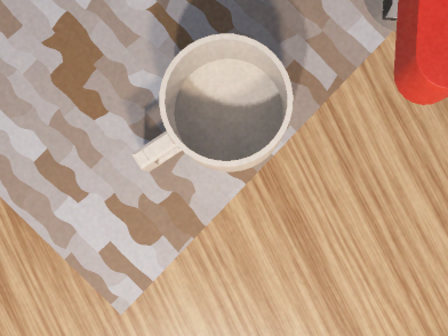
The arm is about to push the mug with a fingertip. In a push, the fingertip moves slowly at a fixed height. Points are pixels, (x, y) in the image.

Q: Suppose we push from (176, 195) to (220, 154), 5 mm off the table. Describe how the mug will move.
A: It slides, and turns counterclockwise by about 15° (seen from above).
